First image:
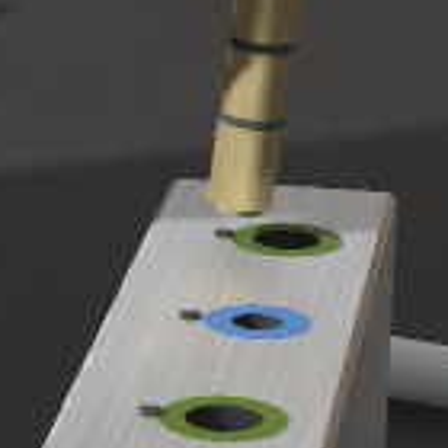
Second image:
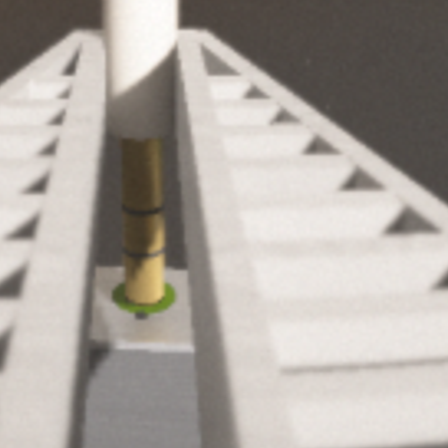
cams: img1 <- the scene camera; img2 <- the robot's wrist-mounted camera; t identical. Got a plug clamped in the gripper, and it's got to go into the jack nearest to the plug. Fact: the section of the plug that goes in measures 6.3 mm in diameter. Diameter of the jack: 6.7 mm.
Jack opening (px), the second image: [144, 295]
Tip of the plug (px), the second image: [144, 298]
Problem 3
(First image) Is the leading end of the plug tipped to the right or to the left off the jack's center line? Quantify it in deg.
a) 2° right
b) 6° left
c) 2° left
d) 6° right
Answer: b
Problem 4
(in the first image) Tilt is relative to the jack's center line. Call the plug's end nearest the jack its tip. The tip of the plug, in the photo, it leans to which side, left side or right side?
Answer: left
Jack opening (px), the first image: [286, 239]
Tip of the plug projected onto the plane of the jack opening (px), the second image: [144, 311]
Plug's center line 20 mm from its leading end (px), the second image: [142, 187]
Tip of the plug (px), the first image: [238, 210]
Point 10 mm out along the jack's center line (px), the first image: [290, 140]
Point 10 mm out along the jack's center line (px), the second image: [144, 246]
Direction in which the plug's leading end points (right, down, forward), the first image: [-0.12, 0.96, 0.24]
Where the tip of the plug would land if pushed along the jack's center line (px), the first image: [237, 237]
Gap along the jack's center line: 2.7 mm
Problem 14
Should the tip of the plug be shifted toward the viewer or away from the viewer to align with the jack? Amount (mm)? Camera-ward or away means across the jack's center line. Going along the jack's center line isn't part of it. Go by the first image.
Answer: Toward, 0.1 mm
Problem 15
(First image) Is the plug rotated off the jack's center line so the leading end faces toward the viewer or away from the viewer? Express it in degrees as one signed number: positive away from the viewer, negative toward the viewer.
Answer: -1
